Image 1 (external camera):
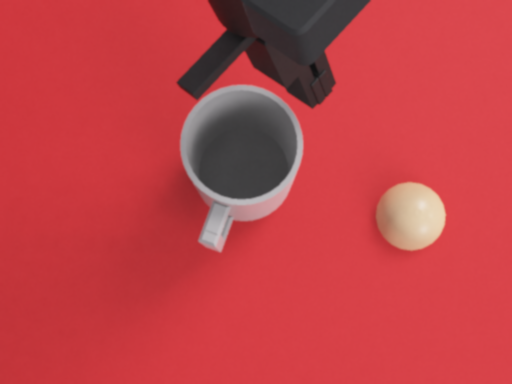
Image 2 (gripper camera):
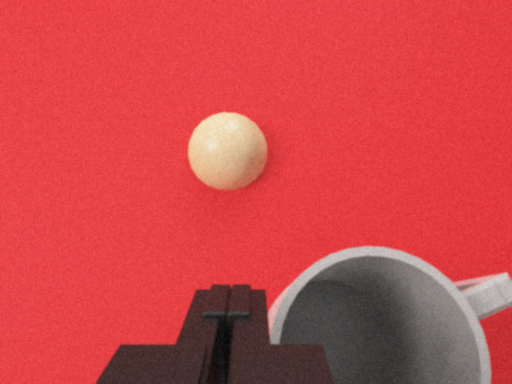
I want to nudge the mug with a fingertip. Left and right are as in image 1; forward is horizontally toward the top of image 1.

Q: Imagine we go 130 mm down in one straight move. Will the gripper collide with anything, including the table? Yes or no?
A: Yes
